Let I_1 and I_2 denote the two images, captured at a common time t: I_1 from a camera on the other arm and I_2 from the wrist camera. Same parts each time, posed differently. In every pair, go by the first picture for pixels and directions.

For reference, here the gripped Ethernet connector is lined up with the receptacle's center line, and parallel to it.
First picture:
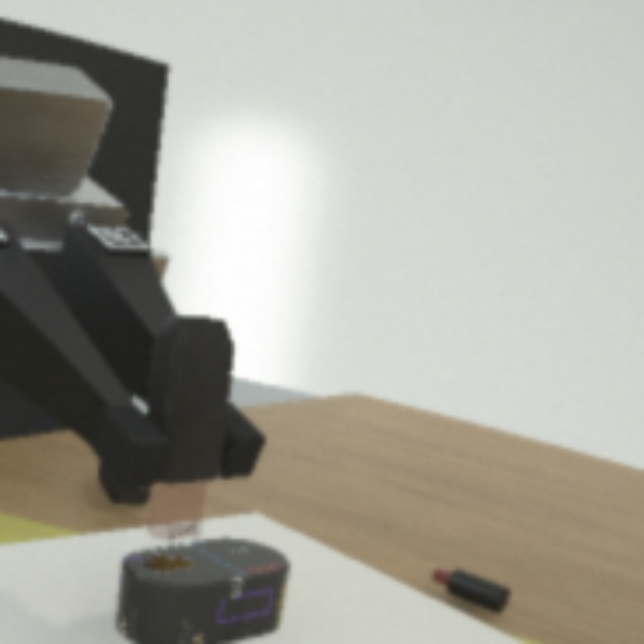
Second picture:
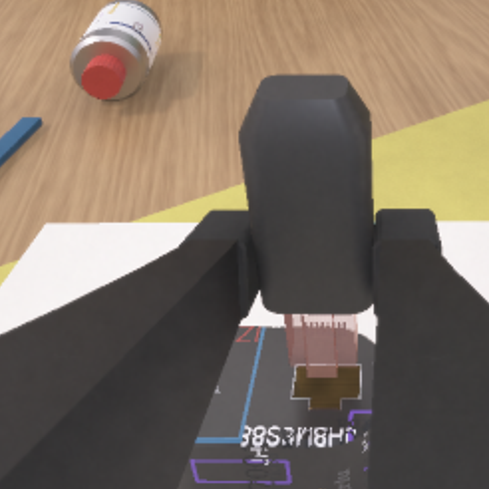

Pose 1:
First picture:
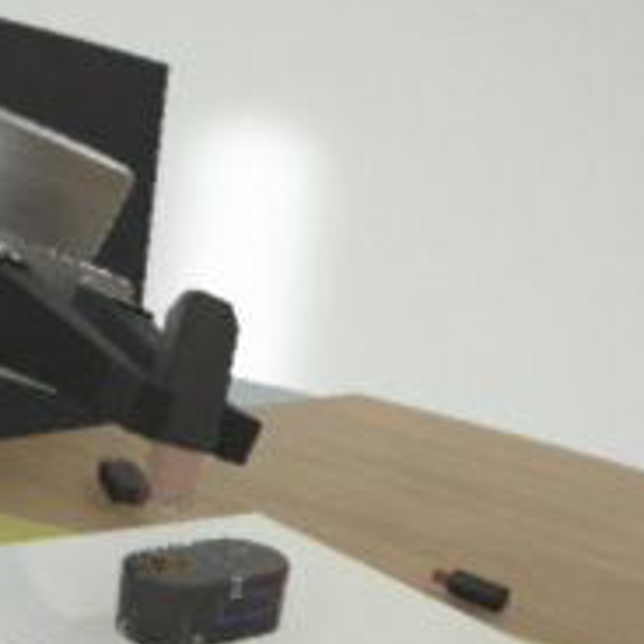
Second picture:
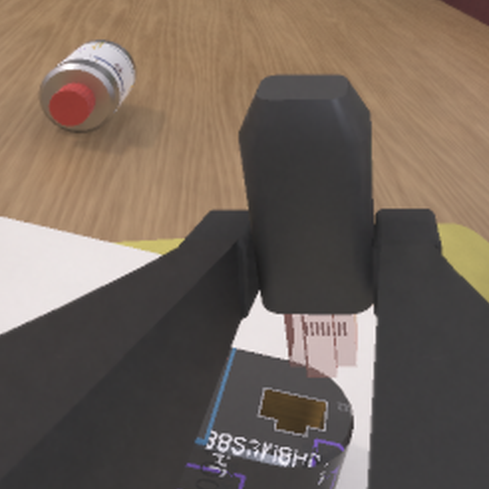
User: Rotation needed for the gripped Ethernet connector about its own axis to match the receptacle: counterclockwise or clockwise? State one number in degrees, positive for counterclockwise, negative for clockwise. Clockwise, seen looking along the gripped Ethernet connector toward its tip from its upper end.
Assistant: 0

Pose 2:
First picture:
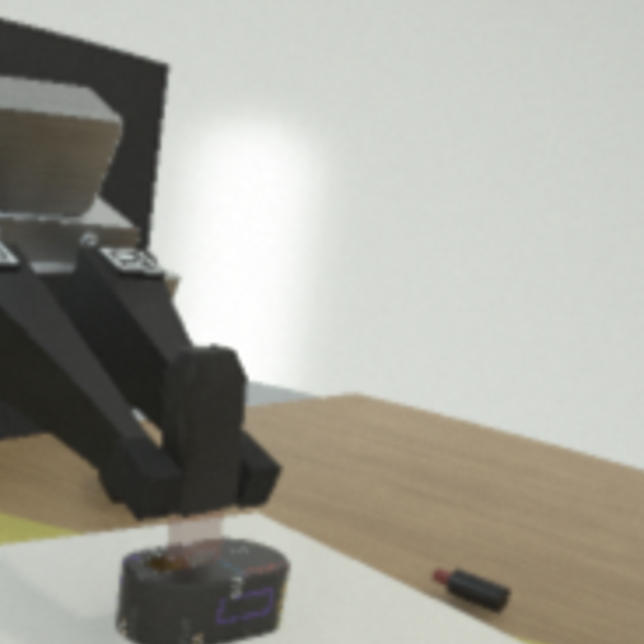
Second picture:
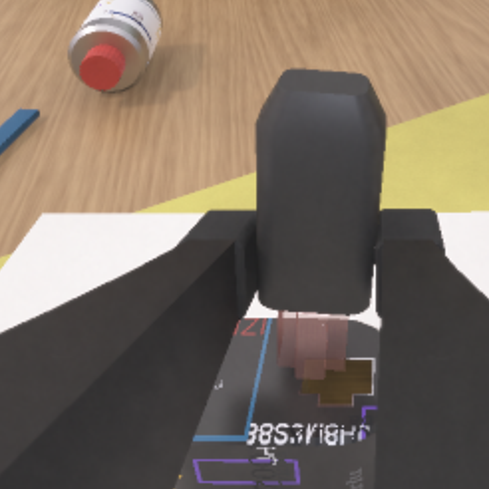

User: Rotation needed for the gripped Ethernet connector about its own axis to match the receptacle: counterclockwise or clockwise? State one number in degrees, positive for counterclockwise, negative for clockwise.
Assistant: 0

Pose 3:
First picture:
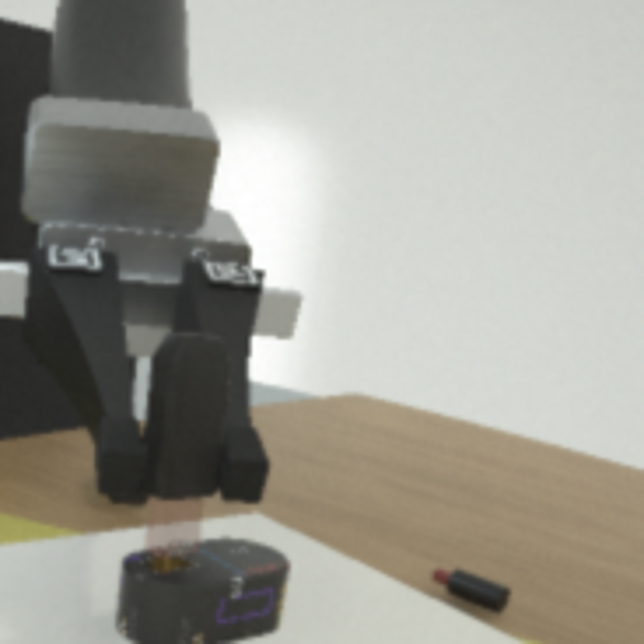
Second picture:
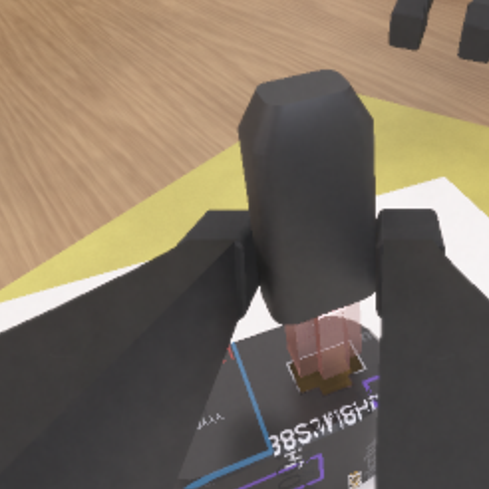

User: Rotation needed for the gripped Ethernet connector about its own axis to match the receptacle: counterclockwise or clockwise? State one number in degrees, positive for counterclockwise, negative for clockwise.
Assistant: -1
